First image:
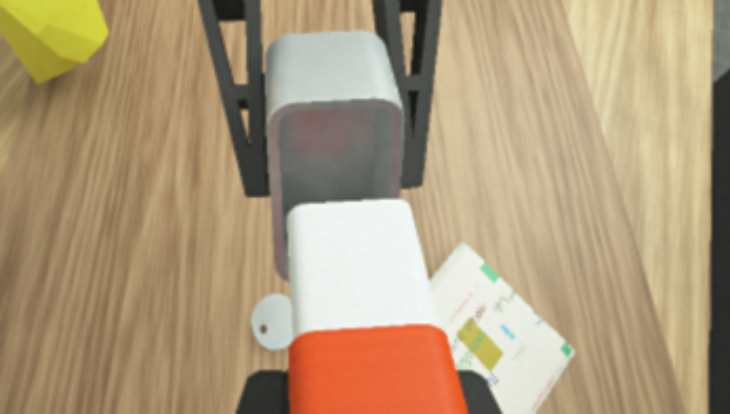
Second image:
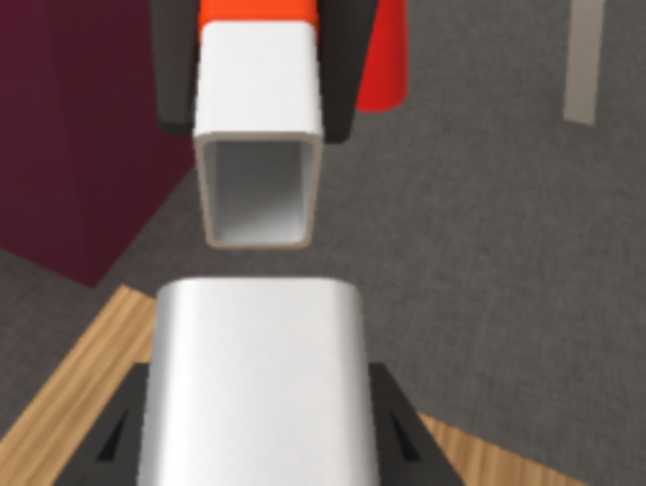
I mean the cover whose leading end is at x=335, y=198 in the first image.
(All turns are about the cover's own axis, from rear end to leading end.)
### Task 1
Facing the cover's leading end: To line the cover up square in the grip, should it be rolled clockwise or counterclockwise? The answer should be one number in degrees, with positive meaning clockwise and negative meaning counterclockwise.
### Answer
0
